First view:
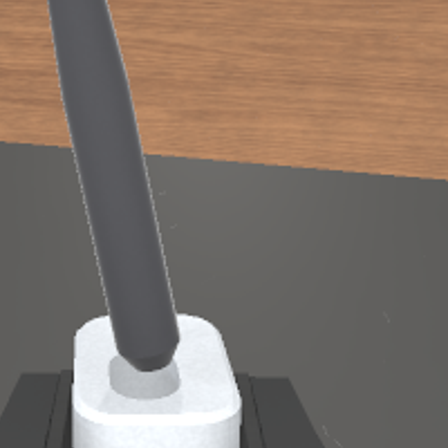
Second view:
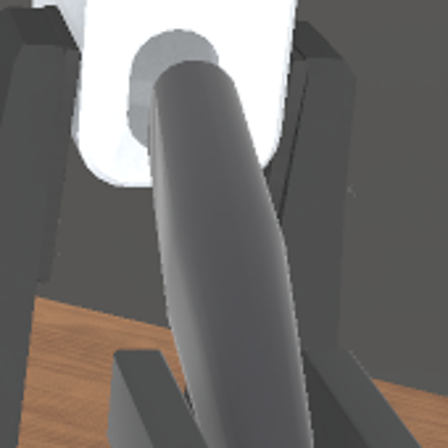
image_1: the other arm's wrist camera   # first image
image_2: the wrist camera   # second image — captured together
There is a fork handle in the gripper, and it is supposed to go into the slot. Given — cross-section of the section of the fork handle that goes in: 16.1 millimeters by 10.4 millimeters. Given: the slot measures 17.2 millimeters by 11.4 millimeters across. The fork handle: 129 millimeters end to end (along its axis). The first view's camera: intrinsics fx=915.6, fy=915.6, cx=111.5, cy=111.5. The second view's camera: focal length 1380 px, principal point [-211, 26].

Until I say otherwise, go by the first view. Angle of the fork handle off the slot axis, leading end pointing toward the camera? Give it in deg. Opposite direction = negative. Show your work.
If it were straight, the fork handle would be seen about 64° from end-on
It's seen about 65° from end-on
Its rear end leans 65 - 64 = 1° away from the camera, so its leading end points toward the camera
Answer: 1
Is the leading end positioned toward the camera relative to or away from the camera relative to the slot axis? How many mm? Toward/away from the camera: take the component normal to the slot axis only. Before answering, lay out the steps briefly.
The first view: leading end at [152, 357], slot at [143, 373]
The second view: leading end at [189, 109], slot at [173, 92]
Let g be the gap along the axis, d the offset away from the first view's camera, and s the offset to the right in the first view
s ≈ 1.4 mm
In the first view it looks 2.5 mm out along the axis: 0.89 g + 0.46 d = 2.5
In the second view it looks 3.0 mm out along the axis: 0.45 g - 0.69 d + 0.57 s = 3.0
Solving: g = 3.3 mm, d = -1.0 mm
Answer: toward, 1.0 mm
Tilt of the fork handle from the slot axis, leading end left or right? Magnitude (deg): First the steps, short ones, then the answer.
Leading end at [152, 357]
50 mm back along its center line: [89, 58]
If it were straight, that would be at [153, 52]
The difference has a component of 64.1 px left
At about 6.55 px/mm, that's 64.1 / 6.55 = 9.8 mm
Its rear end leans asin(9.8 / 50) = 11° that way, so its leading end points right
Answer: right, 11°
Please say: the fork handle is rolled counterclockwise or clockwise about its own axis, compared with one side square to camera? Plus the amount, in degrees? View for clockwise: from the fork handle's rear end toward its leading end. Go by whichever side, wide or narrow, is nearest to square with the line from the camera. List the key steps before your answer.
Across its leading end, its midline runs from [133, 361] to [171, 354]
Square to the camera, that would run from [133, 361] to [171, 353]
So it's rolled about 2° clockwise
Answer: clockwise, 2°
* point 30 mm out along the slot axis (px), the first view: [144, 198]
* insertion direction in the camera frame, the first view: [0.01, 0.98, 0.20]
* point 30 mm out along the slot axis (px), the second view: [245, 196]
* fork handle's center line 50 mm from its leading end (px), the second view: [230, 304]
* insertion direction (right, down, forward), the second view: [0.00, -0.33, 0.94]
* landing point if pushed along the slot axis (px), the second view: [182, 99]
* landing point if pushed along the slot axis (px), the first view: [152, 376]
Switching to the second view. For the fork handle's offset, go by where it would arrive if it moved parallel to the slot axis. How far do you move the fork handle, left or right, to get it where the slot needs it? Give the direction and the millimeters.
1.3 mm left
